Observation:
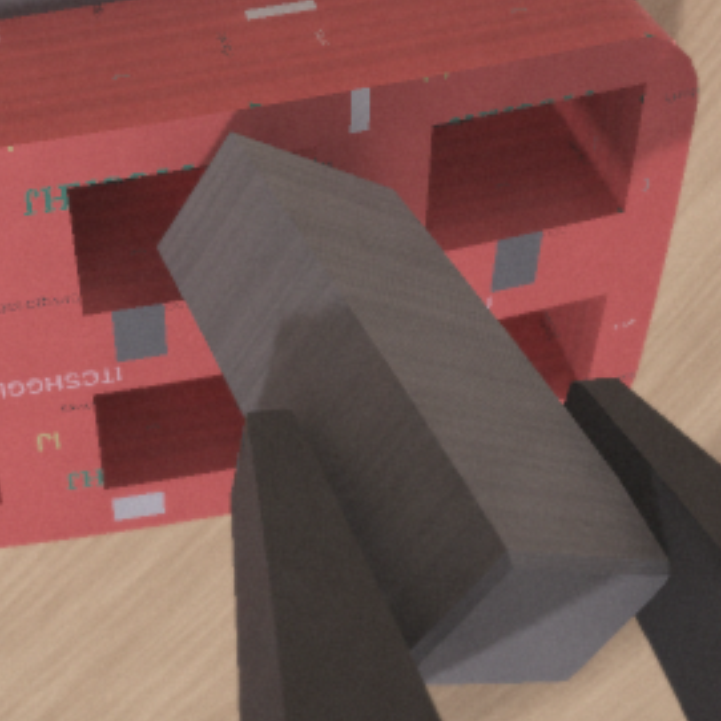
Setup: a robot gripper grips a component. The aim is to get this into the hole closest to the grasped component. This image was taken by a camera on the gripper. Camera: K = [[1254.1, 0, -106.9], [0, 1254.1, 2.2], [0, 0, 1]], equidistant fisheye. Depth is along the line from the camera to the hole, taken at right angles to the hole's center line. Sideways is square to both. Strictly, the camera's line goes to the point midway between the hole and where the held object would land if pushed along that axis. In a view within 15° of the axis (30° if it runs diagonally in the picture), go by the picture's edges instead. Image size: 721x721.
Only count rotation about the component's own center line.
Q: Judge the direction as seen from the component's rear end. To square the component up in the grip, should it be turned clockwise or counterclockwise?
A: Counterclockwise
